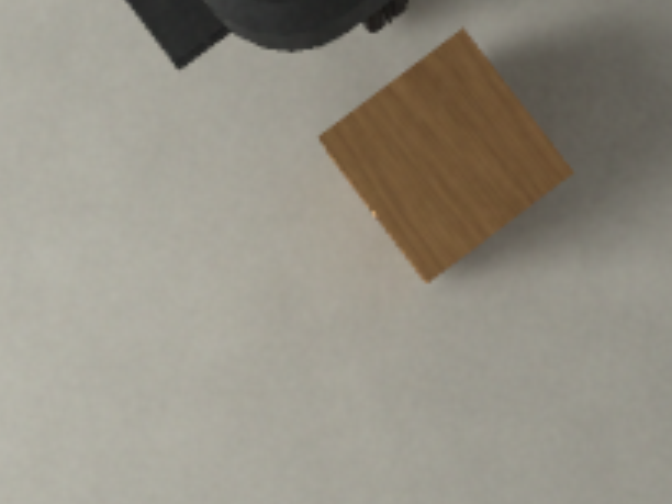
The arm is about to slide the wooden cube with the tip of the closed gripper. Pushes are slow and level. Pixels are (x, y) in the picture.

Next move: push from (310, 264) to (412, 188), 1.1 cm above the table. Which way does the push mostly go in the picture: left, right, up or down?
right

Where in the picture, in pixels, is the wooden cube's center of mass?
(442, 163)

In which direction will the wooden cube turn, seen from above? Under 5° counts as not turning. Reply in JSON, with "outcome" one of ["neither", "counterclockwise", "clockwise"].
{"outcome": "neither"}
